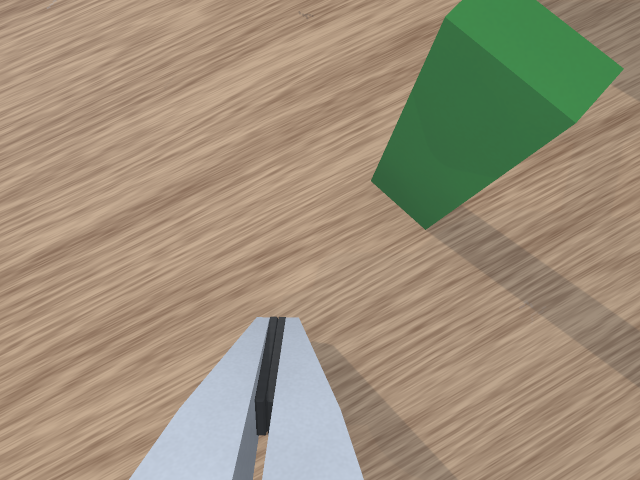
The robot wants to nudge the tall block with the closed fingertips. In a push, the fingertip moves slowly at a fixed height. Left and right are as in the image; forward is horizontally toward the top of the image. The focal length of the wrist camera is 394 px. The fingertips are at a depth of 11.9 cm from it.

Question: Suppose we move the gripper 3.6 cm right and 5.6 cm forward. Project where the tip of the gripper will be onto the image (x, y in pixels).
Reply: (392, 156)

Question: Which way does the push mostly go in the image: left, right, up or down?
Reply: up

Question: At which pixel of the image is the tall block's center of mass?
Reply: (447, 147)

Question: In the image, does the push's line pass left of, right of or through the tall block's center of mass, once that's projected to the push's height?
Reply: Left of it

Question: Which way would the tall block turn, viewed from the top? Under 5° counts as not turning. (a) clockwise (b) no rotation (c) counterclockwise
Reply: a

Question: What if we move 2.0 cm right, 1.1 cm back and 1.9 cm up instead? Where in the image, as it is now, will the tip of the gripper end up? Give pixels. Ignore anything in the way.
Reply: (351, 378)
